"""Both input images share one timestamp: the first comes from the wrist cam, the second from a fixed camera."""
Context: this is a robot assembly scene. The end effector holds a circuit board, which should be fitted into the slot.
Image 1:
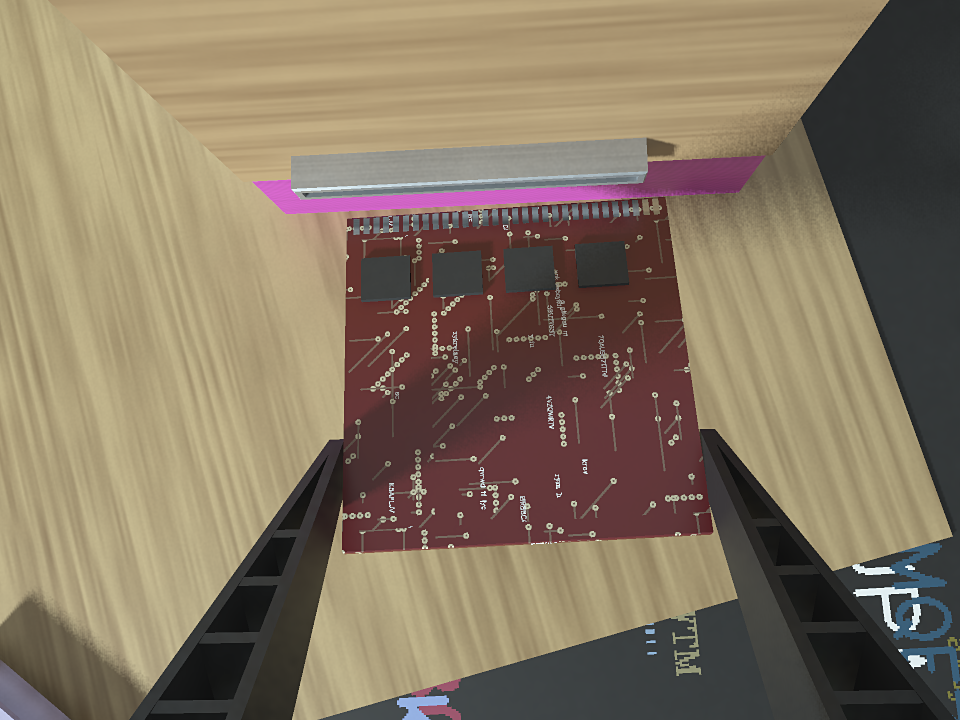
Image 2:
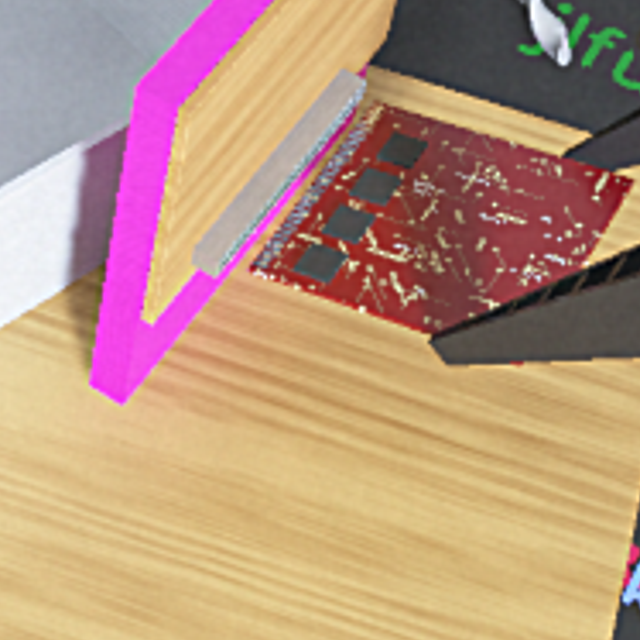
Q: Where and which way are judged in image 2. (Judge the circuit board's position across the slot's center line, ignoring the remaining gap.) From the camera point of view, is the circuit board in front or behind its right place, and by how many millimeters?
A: Behind, 9.8 mm

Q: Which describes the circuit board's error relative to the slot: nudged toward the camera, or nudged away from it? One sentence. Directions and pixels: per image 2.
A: It's nudged away from the camera.

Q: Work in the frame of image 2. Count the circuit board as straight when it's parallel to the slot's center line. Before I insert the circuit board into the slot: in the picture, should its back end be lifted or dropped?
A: Dropped

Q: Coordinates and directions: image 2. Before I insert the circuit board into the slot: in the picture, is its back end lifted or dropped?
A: Lifted

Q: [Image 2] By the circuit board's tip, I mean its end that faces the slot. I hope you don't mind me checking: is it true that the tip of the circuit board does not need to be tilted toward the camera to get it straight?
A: No
